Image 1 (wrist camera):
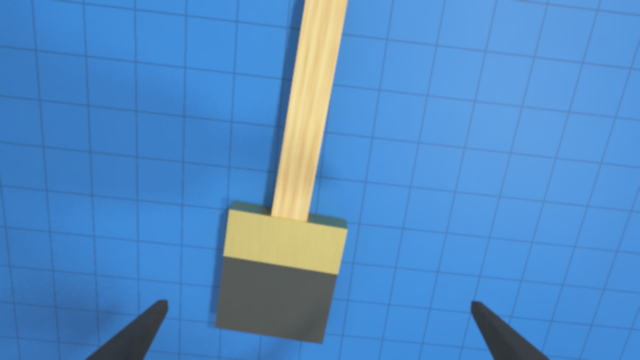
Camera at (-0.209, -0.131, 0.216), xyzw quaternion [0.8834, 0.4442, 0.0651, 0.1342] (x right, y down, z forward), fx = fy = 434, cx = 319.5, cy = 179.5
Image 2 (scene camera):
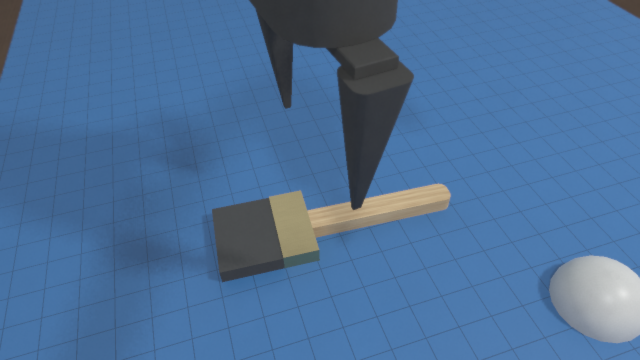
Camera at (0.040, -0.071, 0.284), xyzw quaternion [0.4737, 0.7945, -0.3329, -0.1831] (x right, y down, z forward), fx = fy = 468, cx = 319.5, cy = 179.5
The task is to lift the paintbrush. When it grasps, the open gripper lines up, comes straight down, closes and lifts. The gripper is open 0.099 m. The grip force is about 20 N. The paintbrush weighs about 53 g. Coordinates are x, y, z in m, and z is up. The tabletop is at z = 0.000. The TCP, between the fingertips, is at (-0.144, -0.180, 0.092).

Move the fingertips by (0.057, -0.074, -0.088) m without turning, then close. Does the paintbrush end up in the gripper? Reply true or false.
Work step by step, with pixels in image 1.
Open fingertips: (190, 353) and (360, 354)
Their height above the table: 0.004 m
Way in: clear.
Between the pads: nothing. They close 0.010 m to the side of it.
Answer: false

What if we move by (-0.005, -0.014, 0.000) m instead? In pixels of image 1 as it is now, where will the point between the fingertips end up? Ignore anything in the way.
(276, 315)

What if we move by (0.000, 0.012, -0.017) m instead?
(345, 261)

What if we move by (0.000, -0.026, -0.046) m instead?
(272, 277)
